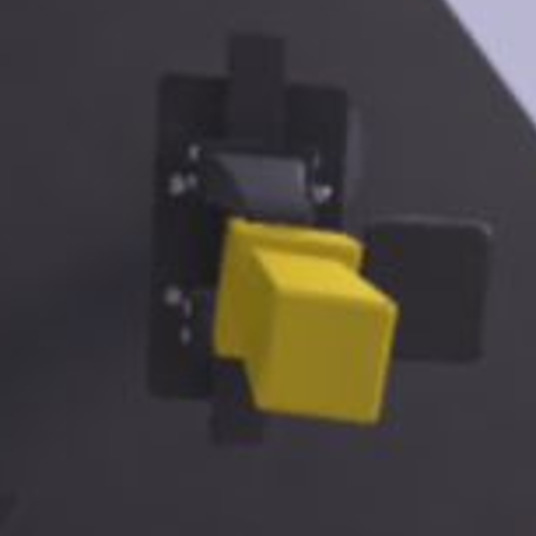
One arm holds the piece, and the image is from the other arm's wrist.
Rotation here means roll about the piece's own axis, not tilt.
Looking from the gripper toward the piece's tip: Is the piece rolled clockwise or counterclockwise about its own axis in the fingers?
Counterclockwise
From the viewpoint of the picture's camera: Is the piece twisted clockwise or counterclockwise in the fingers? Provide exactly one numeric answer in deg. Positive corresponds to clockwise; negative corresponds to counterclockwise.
+5
